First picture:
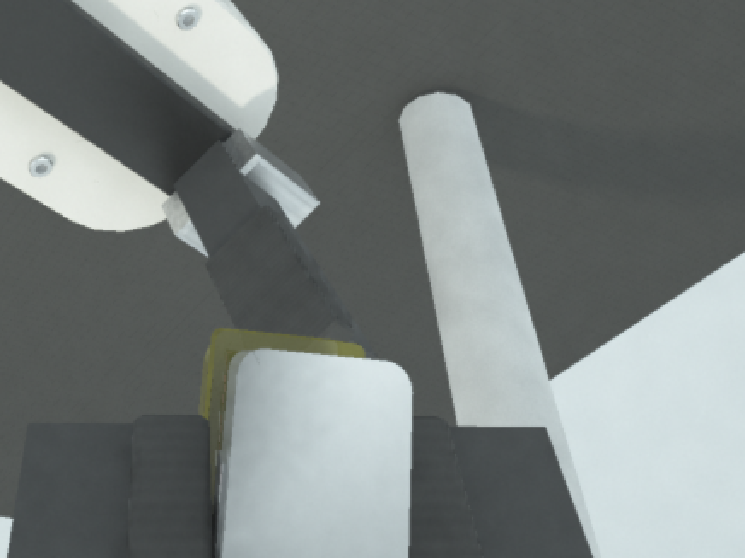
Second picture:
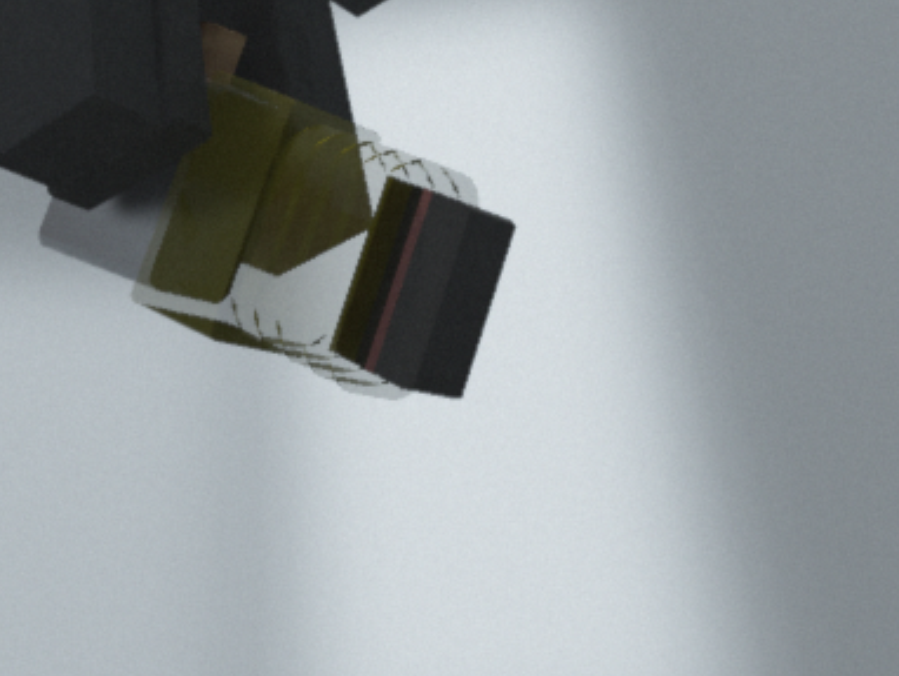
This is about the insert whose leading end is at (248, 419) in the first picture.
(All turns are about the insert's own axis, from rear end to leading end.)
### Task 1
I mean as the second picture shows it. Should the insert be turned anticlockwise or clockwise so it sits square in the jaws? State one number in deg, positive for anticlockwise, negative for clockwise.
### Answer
-5
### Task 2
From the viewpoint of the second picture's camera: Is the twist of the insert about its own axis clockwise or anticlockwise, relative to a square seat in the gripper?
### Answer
anticlockwise
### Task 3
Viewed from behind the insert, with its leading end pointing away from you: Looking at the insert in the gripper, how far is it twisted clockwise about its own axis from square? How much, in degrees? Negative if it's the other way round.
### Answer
+5
